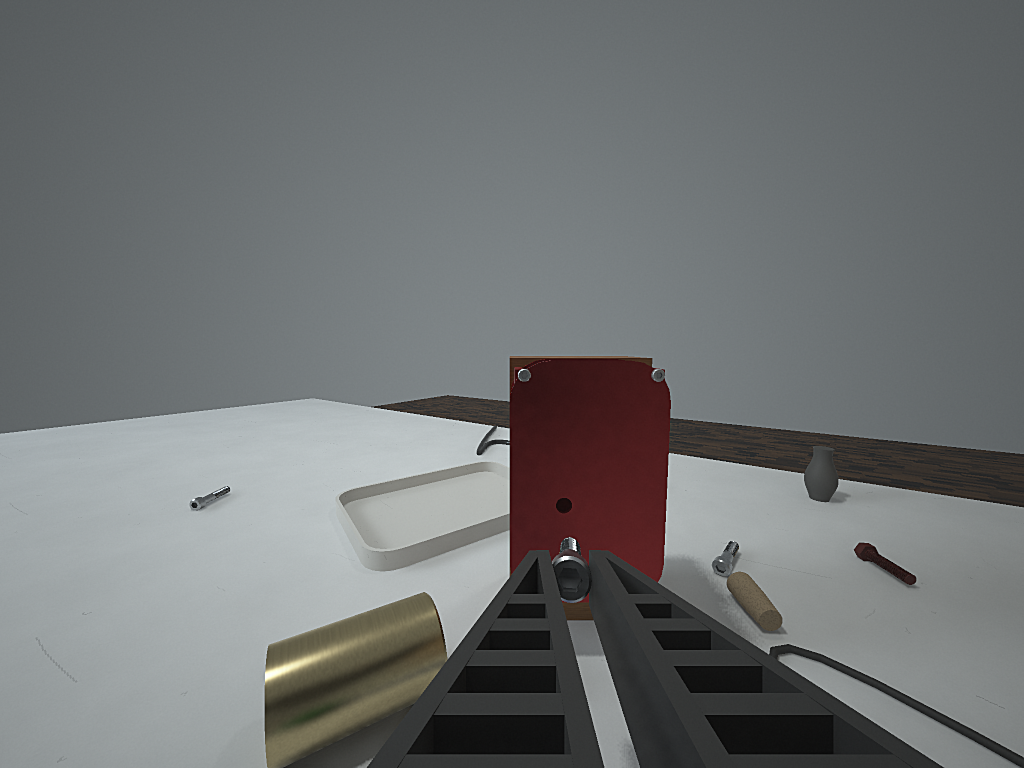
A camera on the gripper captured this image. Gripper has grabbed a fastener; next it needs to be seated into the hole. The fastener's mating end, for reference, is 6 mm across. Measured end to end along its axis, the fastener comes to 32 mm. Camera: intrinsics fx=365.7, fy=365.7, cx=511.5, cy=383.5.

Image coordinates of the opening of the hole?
(564, 505)

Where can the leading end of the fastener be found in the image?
(570, 547)

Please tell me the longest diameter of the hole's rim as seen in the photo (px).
16 px

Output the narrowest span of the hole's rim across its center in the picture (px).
16 px

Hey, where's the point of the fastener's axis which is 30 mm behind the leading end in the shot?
(569, 577)

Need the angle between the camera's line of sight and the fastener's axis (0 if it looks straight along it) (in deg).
11.4°

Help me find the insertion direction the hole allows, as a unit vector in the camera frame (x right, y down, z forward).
[0.00, -0.10, 0.99]

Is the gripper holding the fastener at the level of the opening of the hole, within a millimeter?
No

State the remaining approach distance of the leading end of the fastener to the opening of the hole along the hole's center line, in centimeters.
3.35 cm

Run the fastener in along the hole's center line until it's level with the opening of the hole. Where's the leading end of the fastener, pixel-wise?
(556, 500)

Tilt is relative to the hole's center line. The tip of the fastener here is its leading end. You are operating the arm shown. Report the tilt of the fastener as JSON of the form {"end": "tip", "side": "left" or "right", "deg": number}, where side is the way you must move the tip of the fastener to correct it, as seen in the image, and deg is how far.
{"end": "tip", "side": "left", "deg": 3.2}

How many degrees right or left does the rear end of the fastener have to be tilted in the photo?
3.2° right.

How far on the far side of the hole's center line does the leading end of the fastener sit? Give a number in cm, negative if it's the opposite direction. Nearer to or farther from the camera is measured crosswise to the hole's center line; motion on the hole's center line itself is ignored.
-0.27

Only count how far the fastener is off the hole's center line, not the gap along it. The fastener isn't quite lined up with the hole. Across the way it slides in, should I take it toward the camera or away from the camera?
away

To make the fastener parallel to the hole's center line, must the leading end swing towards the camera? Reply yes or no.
Yes

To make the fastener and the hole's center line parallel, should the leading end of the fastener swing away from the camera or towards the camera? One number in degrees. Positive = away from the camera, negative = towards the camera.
-20.1
